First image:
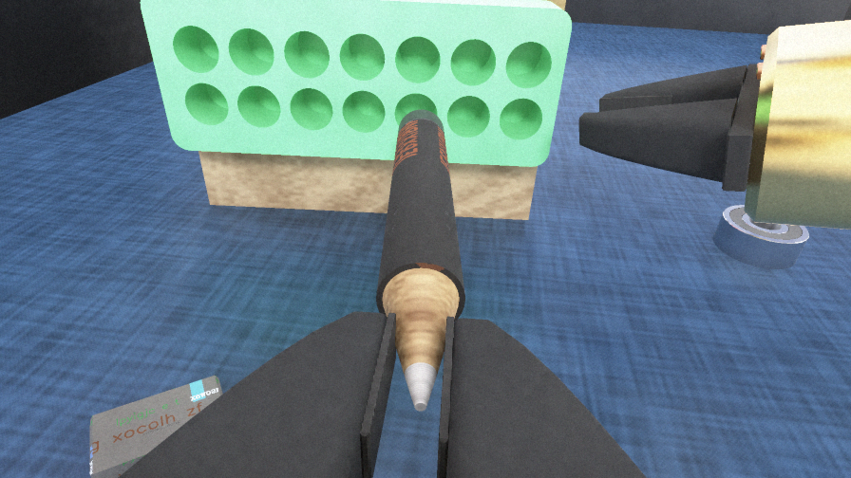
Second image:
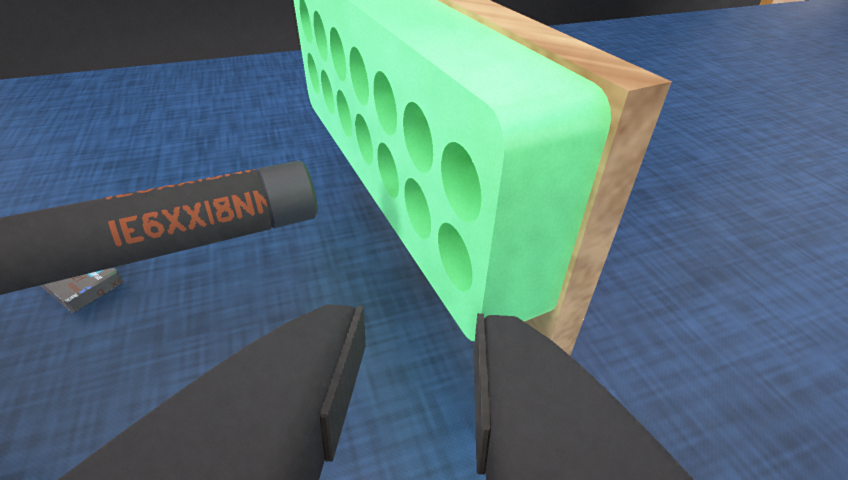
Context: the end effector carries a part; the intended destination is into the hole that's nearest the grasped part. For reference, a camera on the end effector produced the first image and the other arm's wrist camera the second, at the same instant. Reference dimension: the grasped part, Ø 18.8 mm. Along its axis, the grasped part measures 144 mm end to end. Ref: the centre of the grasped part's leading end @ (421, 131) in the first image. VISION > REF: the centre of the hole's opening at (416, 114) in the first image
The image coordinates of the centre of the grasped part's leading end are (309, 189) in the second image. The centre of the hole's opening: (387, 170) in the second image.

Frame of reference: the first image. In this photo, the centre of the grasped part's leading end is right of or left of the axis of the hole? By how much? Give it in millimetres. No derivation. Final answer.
3 mm right
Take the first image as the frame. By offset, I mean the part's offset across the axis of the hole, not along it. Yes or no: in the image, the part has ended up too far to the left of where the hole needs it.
No
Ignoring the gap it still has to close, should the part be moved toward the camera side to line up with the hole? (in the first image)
No
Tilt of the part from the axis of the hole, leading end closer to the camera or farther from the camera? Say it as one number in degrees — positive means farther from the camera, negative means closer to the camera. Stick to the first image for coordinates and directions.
3
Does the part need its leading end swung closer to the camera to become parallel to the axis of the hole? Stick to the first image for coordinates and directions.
Yes
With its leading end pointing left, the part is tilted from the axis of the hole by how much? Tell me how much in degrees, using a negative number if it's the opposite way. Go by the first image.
2
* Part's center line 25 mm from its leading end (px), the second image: (226, 207)
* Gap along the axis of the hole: 28 mm
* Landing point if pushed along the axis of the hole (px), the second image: (391, 169)
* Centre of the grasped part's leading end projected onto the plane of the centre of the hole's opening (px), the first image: (423, 110)
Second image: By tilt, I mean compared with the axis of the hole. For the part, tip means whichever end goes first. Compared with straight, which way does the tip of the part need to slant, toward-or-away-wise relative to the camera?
Toward the camera
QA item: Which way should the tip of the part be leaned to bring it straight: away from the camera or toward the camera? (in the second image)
The tip should be leaned 3° toward the camera.
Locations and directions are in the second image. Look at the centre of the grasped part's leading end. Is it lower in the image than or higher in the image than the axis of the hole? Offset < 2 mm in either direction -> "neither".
neither
